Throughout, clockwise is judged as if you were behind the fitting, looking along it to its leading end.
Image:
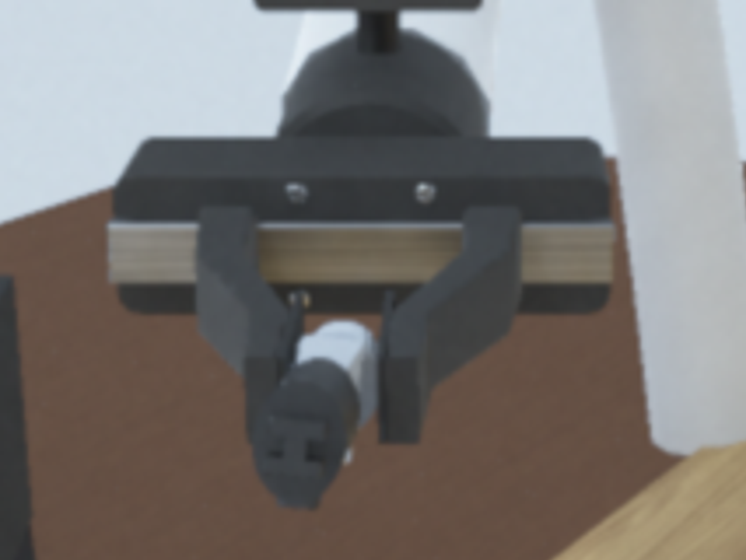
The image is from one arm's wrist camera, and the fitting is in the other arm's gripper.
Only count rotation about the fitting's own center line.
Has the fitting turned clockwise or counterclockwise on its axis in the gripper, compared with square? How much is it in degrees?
6° counterclockwise
